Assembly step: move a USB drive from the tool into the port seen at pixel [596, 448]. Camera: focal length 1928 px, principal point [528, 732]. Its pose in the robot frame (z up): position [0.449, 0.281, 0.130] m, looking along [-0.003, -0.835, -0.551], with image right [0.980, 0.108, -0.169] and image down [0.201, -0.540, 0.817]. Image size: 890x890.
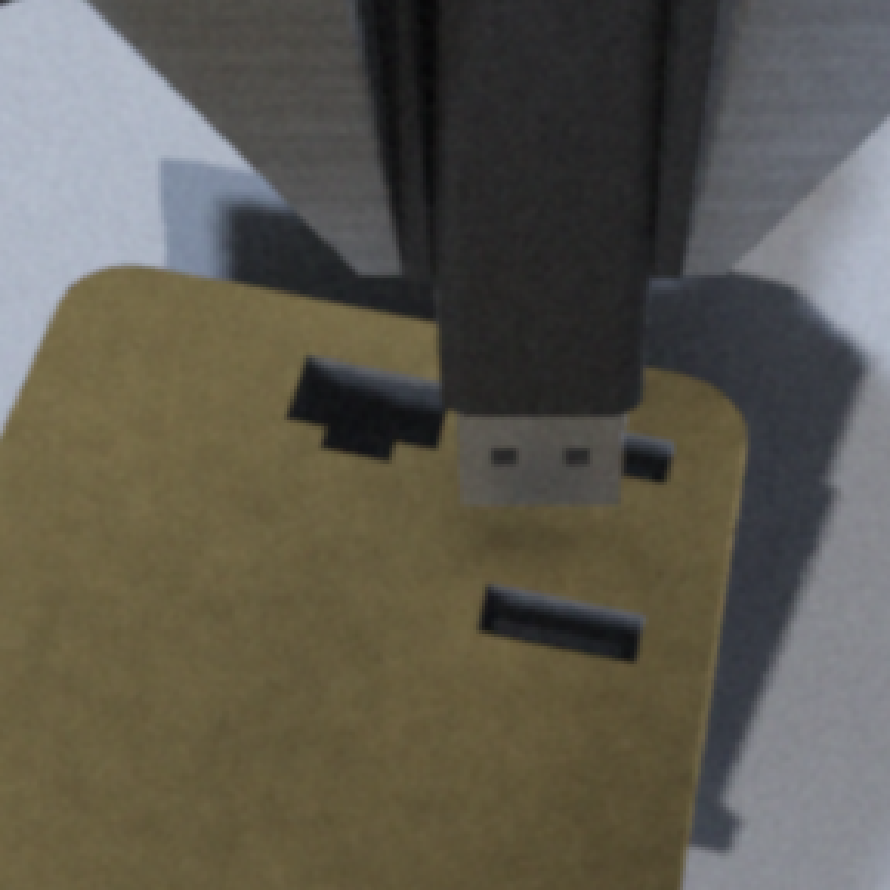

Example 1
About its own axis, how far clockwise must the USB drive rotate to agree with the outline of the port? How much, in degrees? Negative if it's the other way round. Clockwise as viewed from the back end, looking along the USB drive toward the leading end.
9.8
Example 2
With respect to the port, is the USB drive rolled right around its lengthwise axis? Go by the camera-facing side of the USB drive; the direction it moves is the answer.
Yes
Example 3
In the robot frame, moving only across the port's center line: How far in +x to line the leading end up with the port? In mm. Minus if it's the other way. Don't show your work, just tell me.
3.6
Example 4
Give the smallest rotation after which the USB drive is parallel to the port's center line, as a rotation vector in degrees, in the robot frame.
[0, 0, -6]
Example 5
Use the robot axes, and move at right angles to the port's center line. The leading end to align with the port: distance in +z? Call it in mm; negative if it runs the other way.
-8.6
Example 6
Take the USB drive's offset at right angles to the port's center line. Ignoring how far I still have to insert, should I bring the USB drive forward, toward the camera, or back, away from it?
I should bring it back.
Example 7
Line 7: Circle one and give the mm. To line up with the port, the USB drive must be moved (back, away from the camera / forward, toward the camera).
Back, away from the camera, 8.6 mm
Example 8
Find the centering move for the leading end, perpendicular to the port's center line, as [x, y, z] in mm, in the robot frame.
[3.6, 0.0, -8.6]
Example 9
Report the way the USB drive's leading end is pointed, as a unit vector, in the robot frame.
[0.11, -0.99, 0.00]
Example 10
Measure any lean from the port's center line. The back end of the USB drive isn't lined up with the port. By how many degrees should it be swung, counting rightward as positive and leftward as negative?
+6.2°
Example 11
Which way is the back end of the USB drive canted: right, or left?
It's canted left.
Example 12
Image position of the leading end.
[540, 484]
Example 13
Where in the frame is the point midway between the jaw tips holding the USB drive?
[542, 236]
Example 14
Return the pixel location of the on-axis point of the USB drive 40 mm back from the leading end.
[544, 32]
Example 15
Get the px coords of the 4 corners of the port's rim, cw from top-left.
[527, 411], [675, 441], [667, 485], [517, 454]
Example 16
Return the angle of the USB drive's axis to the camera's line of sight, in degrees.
41.1 degrees
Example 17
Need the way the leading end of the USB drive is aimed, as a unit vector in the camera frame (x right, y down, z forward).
[0.00, 0.56, 0.83]
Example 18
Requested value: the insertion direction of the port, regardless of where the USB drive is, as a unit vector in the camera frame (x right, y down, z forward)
[-0.11, 0.54, 0.83]
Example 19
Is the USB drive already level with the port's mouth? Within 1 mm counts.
No
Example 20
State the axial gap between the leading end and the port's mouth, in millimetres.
4.3 mm
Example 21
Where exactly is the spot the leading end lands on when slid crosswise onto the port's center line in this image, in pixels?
[604, 411]
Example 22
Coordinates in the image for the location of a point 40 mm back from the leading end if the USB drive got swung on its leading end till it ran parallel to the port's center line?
[618, 41]
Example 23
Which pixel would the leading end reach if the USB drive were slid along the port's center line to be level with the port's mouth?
[534, 520]
